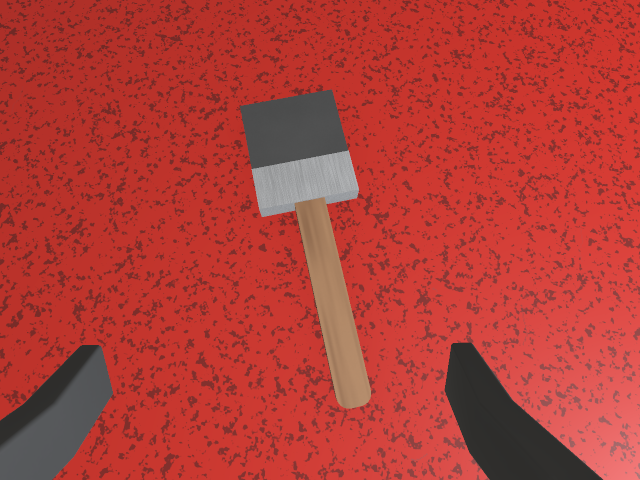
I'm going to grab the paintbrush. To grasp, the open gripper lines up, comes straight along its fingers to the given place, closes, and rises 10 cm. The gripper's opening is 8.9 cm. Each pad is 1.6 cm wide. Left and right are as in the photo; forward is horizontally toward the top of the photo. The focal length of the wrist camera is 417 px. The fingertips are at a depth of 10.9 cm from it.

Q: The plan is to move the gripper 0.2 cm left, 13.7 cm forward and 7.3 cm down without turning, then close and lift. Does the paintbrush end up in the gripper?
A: No.

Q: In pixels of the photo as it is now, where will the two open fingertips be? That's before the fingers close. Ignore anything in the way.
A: (208, 95) and (378, 95)

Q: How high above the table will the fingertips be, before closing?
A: 5.0 cm
